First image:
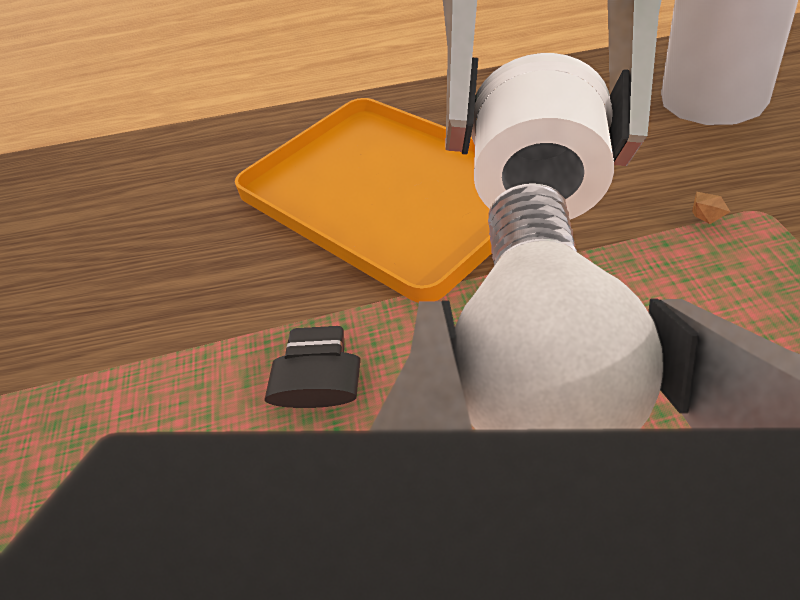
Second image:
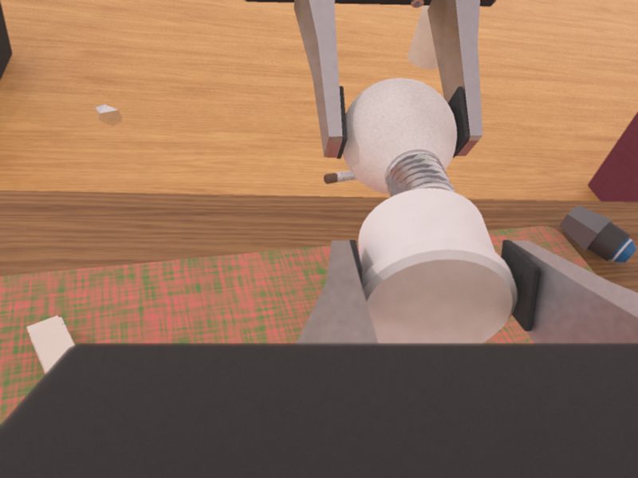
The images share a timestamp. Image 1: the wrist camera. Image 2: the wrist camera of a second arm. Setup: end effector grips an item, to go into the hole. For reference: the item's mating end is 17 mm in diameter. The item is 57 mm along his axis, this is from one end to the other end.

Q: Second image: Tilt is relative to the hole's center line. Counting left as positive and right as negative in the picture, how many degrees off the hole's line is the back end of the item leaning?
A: 6°
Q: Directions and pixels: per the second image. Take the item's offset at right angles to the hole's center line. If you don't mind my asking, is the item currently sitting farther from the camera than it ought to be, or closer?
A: farther
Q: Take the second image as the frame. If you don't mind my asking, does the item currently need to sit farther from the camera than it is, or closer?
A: closer
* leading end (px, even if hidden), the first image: (526,210)
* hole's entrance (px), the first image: (542,175)
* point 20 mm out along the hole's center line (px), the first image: (545,238)
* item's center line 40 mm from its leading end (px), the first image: (553,368)
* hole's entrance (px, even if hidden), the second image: (420,239)
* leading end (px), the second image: (428,210)
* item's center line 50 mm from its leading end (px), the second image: (390,120)
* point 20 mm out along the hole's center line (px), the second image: (410,191)
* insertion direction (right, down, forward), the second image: [0.00, 0.65, -0.76]
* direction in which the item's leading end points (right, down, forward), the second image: [0.10, 0.64, -0.76]
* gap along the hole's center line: 12.0 mm
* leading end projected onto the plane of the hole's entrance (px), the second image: (436,239)
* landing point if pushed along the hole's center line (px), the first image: (525,174)
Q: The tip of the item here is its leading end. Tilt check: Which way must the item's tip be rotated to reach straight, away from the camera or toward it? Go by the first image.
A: The tip must be rotated 2° away from the camera.
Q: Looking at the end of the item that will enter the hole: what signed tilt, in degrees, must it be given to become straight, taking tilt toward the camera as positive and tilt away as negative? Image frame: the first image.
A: -2°
